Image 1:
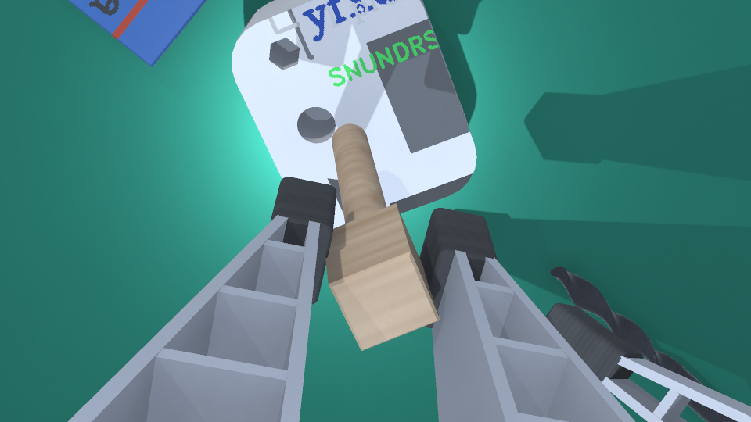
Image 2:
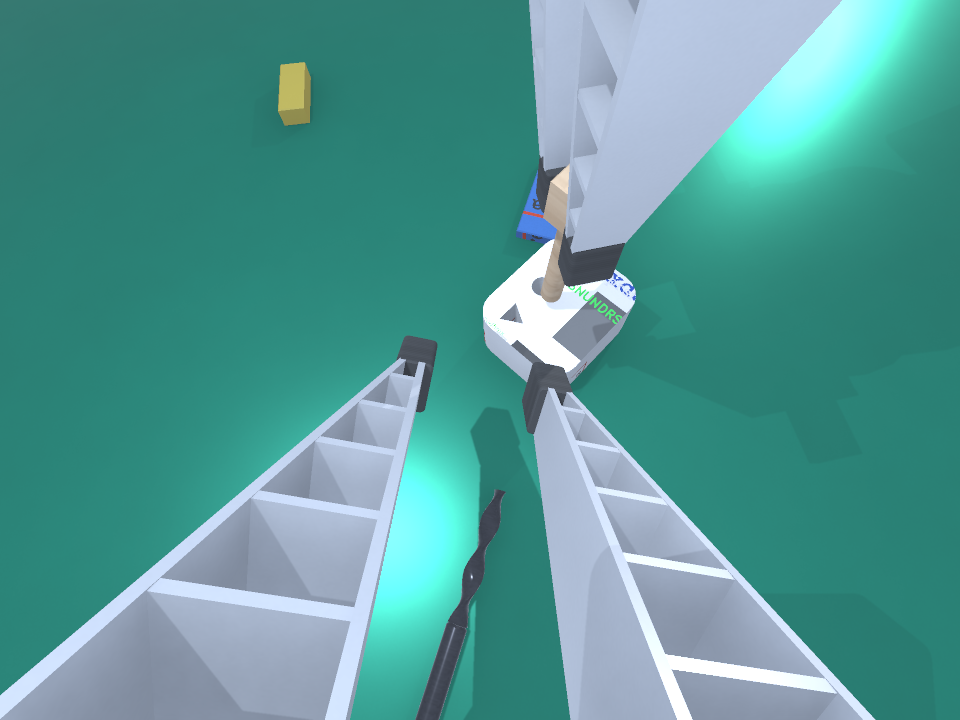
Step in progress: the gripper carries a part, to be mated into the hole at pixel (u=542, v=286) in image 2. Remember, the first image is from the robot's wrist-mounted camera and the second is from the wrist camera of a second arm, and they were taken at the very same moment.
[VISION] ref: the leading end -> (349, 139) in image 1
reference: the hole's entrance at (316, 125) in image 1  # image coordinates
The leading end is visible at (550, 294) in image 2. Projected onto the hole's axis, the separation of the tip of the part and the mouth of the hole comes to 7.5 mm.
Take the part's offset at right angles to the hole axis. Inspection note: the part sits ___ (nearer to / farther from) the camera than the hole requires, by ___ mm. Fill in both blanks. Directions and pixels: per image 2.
Nearer to, 8 mm

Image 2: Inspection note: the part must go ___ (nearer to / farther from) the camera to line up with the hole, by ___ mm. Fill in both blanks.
Farther from, 8 mm

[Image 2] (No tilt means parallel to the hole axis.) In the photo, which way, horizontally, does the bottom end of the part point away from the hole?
Left

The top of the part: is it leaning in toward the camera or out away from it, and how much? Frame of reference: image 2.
In toward the camera, 5 degrees

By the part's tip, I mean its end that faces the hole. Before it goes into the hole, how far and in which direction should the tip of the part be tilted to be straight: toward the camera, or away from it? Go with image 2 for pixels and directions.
5° toward the camera

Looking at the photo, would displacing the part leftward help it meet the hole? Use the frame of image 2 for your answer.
Yes

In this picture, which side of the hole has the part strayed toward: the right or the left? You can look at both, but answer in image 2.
It has strayed toward the right.
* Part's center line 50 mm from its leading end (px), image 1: (368, 227)
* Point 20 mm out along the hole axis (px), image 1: (311, 152)
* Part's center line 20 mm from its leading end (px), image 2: (557, 273)
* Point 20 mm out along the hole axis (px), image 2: (546, 261)
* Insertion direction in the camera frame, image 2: [0.03, 0.38, 0.92]
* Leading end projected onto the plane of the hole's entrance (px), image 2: (548, 302)
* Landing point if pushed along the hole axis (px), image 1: (350, 129)
